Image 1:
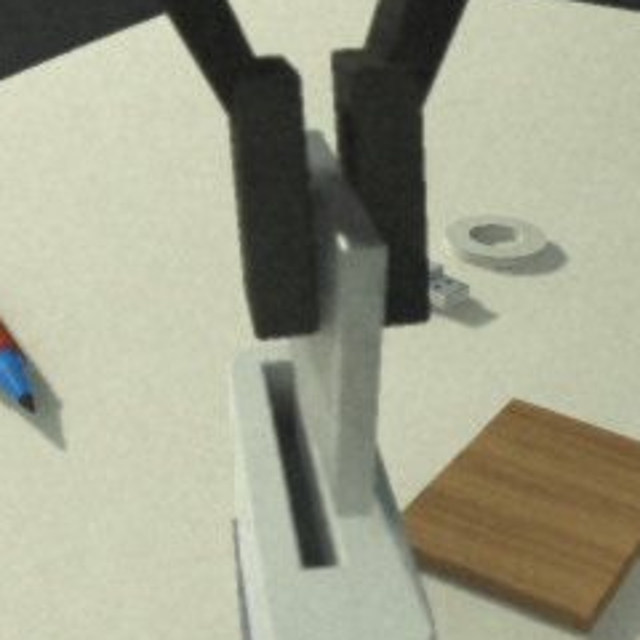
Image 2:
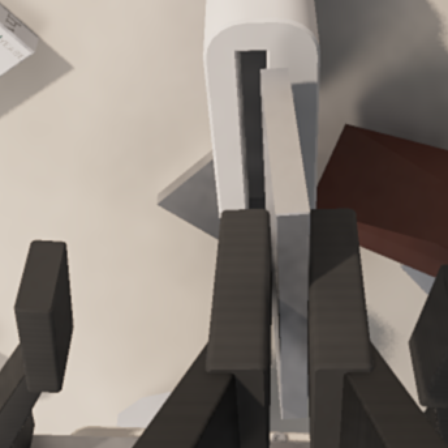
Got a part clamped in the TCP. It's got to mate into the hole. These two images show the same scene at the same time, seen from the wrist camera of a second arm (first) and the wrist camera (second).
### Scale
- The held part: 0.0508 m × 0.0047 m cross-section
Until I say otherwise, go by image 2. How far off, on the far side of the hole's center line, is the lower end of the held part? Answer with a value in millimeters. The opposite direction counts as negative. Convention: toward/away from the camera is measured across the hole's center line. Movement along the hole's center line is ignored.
0.2
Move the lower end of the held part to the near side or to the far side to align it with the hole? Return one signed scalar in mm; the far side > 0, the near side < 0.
-0.2
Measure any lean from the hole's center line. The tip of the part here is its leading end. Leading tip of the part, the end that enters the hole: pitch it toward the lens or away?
Toward the lens
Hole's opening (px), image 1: [298, 451]
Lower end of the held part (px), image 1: [323, 417]
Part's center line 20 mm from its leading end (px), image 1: [327, 286]
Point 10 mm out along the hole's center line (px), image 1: [296, 392]
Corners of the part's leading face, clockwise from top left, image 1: [286, 341], [315, 340], [372, 516], [334, 518]
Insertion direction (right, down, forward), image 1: [0.01, 0.78, 0.63]
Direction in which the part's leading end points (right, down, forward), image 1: [-0.02, 0.82, 0.57]
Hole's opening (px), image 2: [256, 160]
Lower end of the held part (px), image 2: [277, 180]
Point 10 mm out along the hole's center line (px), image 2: [257, 197]
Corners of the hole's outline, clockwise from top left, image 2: [236, 52], [266, 51], [272, 244], [249, 245]
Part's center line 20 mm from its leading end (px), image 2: [285, 259]
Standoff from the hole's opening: 5.6 mm
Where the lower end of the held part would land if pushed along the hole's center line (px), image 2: [276, 160]
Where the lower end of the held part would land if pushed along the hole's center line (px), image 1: [324, 449]
